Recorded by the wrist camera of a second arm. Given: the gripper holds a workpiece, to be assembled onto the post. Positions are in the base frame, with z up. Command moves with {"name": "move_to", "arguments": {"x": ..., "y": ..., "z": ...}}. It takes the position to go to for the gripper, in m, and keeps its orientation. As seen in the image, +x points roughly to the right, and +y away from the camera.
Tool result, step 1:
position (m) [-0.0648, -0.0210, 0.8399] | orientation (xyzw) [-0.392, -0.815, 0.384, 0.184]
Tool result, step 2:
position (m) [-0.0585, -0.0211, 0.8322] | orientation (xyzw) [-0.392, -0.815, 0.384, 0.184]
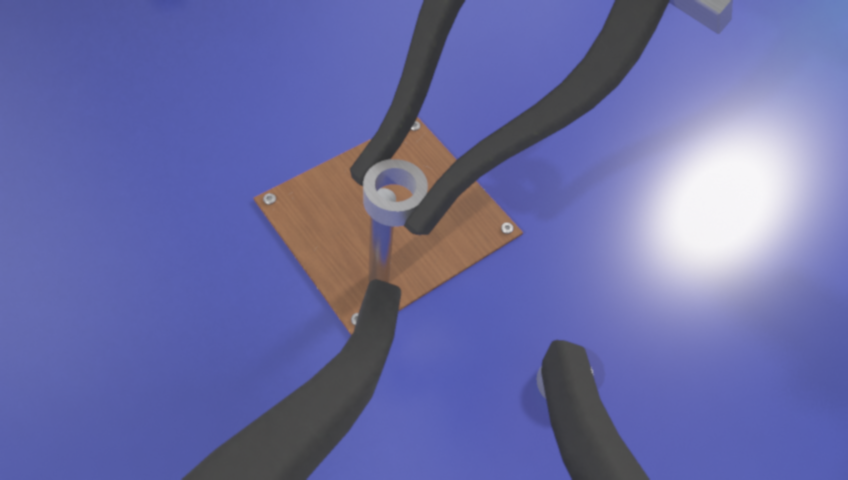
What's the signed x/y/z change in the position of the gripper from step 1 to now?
[0.0063, -0.0001, -0.0077]

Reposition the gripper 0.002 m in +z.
{"name": "move_to", "arguments": {"x": -0.0585, "y": -0.0211, "z": 0.8342}}
